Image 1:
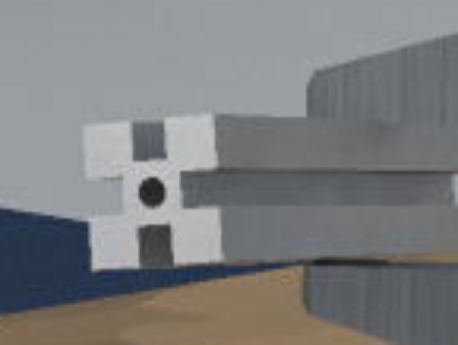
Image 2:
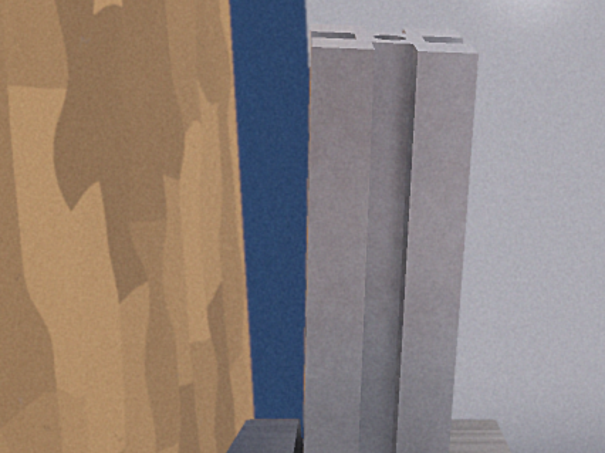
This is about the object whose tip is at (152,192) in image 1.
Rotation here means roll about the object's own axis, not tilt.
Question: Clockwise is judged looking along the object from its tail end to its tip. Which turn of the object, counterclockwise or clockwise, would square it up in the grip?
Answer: Counterclockwise
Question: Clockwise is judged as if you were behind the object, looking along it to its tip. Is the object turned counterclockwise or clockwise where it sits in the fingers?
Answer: Clockwise
